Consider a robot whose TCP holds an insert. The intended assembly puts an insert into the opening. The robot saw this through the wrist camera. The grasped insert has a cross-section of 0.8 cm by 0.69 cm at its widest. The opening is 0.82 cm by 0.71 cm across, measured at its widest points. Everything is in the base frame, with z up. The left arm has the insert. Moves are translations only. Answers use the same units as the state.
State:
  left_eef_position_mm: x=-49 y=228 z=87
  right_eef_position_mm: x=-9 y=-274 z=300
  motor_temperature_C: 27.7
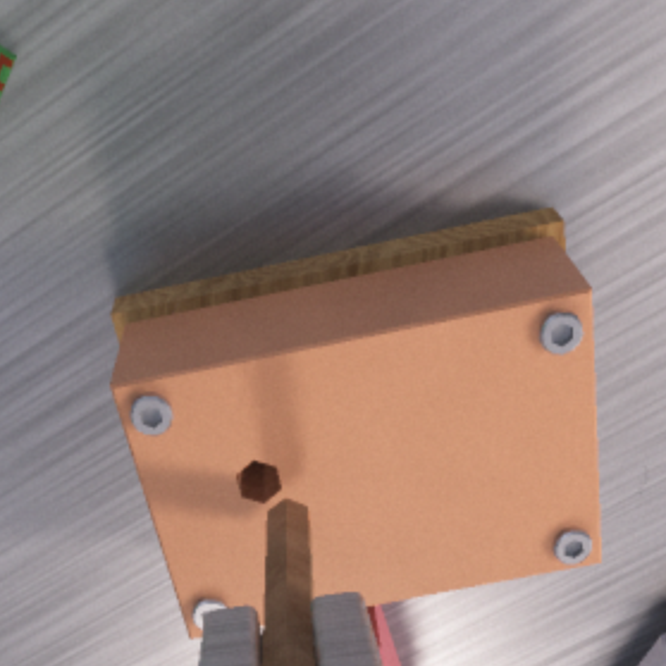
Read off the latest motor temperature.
27.7 C

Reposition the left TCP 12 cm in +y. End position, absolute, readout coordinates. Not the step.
x=-49 y=348 z=87
